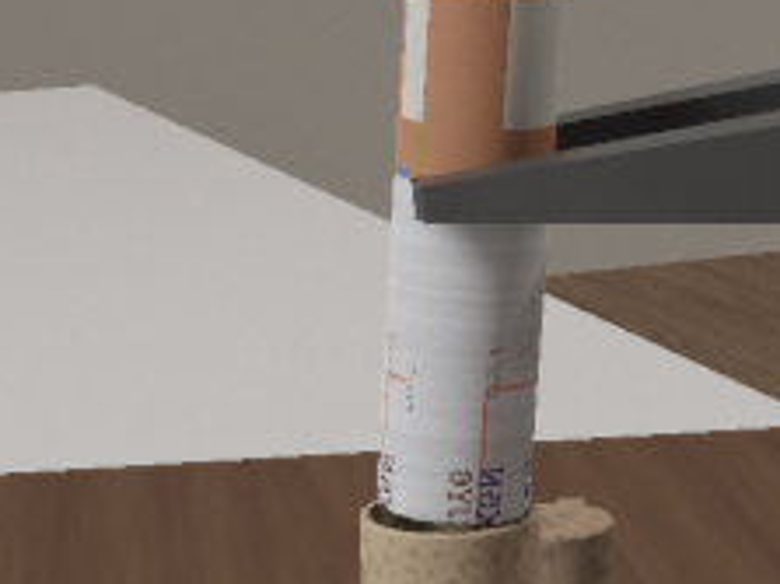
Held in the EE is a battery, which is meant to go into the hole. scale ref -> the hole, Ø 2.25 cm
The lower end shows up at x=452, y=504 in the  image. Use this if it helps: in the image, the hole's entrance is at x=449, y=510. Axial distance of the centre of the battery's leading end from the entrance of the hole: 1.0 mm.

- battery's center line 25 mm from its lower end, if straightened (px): x=447, y=326
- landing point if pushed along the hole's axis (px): x=452, y=511
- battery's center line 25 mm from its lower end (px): x=463, y=326
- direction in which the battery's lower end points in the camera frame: [-0.06, 0.95, 0.31]
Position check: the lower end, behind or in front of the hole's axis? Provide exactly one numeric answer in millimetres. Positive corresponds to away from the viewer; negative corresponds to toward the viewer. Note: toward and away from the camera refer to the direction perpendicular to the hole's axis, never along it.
-1
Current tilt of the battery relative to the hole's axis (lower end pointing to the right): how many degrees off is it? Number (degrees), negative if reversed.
-5.2
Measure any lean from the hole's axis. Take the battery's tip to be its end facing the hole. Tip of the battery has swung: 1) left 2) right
1
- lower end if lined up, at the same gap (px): x=449, y=503
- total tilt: 5.2°
